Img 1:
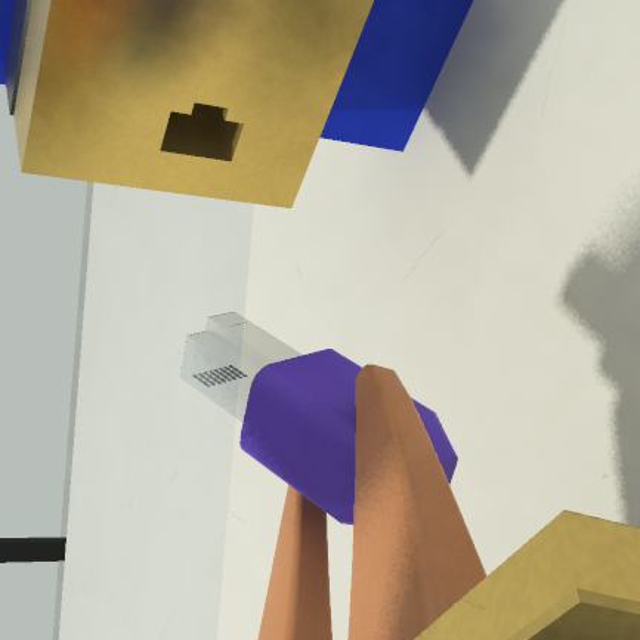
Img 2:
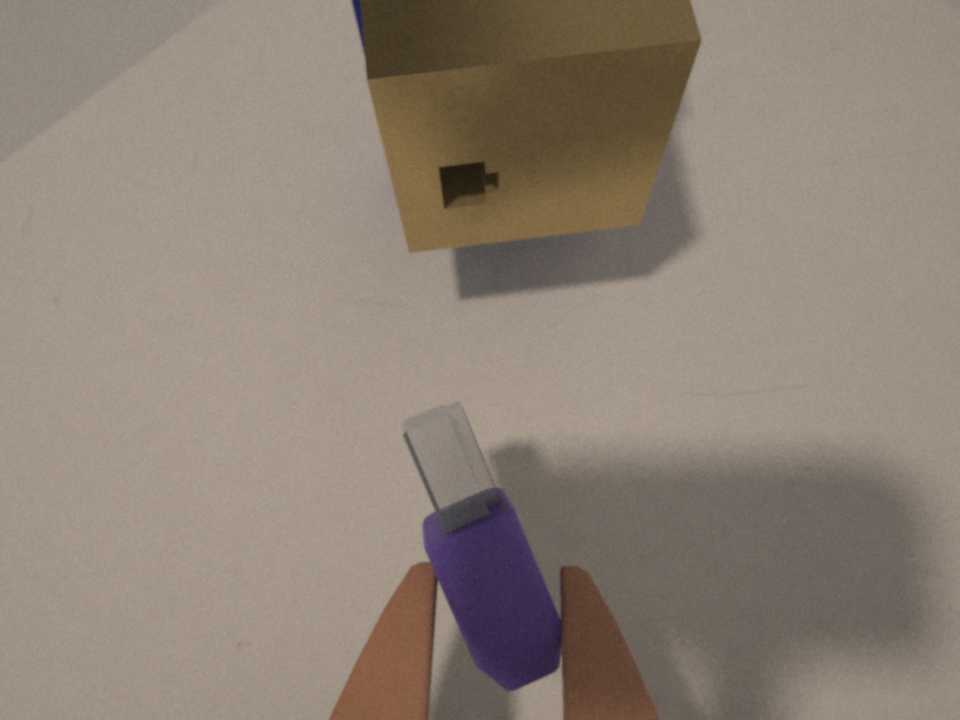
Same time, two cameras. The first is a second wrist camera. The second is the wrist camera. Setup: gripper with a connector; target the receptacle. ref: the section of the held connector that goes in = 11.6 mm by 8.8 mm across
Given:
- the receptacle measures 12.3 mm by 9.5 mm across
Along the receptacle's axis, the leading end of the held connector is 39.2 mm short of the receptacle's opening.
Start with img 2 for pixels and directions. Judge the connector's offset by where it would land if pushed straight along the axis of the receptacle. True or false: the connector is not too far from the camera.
True
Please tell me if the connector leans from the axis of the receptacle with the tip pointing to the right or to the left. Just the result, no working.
Left
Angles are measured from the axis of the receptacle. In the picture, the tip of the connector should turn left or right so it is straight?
right
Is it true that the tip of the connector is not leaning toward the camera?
No
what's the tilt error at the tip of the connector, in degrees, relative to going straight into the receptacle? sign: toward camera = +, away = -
+26°
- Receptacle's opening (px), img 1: (202, 137)
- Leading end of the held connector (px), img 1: (213, 348)
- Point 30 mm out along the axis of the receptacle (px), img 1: (242, 254)
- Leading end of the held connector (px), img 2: (423, 417)
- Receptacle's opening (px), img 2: (463, 186)
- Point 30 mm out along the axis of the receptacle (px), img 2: (486, 357)
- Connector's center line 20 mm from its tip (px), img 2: (477, 545)
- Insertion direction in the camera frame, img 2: [-0.12, -0.93, 0.35]
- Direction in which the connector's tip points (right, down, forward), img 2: [-0.38, -0.92, -0.10]
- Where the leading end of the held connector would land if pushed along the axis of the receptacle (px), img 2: (400, 181)
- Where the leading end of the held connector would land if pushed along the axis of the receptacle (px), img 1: (166, 185)
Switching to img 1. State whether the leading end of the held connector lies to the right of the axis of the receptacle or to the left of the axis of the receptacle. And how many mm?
8.0 mm left
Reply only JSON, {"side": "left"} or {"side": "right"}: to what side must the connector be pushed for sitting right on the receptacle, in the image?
{"side": "right"}
